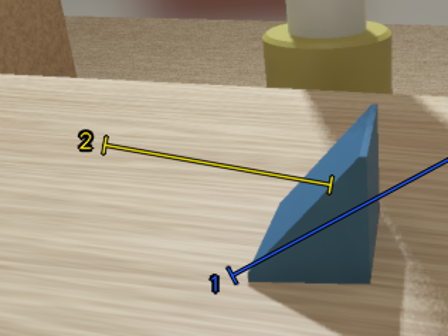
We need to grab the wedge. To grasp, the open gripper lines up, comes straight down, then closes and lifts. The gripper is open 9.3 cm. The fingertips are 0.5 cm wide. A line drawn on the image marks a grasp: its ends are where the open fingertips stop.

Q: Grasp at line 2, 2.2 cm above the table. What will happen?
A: A finger hits the wedge on the way in.
